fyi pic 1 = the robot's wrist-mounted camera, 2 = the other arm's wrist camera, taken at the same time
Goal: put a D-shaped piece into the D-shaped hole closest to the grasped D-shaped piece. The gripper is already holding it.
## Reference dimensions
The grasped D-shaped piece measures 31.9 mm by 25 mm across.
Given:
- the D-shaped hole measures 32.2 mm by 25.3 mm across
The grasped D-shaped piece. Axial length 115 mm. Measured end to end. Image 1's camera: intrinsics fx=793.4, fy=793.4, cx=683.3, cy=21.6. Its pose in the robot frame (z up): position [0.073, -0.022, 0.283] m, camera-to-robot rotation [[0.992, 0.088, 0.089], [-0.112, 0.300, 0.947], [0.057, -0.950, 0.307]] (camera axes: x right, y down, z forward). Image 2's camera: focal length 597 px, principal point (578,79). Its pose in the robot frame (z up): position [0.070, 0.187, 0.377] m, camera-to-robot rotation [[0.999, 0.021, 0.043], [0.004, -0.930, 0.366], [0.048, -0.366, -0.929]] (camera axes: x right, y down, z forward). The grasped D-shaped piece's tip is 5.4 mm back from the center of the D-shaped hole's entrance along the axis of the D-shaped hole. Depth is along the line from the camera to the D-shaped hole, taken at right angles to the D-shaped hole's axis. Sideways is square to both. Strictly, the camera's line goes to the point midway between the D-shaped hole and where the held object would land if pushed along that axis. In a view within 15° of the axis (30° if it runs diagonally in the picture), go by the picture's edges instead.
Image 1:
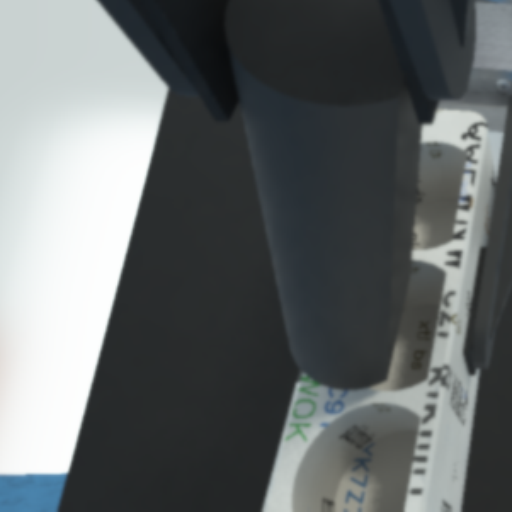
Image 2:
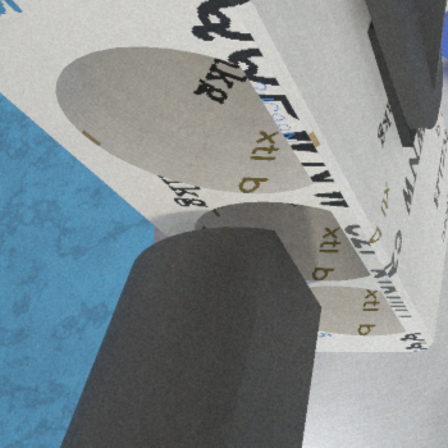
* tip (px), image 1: (361,322)
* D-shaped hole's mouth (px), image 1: (400,322)
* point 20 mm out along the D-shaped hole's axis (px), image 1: (386,298)
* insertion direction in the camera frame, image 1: [-0.12, 0.58, 0.81]
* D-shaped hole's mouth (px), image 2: (298,246)
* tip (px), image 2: (243,280)
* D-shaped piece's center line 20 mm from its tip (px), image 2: (212,408)
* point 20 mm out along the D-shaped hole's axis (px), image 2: (260,372)
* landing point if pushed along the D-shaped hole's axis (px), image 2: (254,250)
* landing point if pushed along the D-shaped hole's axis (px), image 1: (365,327)

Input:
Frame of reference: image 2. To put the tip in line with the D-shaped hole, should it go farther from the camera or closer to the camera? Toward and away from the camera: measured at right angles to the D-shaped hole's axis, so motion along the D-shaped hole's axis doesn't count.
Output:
closer

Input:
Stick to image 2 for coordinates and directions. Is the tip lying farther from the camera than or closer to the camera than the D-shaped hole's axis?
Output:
farther

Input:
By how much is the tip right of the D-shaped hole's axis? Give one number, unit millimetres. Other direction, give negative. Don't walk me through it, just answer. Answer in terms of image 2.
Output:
-6.6

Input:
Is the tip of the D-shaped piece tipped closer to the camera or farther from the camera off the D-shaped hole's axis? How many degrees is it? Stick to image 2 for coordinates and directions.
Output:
farther, 10°

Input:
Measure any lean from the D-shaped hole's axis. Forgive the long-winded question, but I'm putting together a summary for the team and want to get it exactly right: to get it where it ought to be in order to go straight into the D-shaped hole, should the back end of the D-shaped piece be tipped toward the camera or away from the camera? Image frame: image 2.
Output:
Away

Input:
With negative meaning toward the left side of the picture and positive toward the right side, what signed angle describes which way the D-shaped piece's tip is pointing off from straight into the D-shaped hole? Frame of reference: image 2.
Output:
-5°

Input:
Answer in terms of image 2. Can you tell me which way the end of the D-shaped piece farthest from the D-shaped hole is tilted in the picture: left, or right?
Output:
Right

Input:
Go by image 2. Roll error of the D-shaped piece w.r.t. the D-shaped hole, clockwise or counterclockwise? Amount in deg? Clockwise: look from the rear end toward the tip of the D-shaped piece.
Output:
0°

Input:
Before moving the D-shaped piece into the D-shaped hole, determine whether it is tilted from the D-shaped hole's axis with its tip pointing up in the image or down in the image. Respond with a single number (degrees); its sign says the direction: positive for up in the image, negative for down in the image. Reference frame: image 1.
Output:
-7

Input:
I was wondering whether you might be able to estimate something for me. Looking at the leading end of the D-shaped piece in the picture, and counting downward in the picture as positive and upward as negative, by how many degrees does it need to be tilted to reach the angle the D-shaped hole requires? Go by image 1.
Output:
-7°
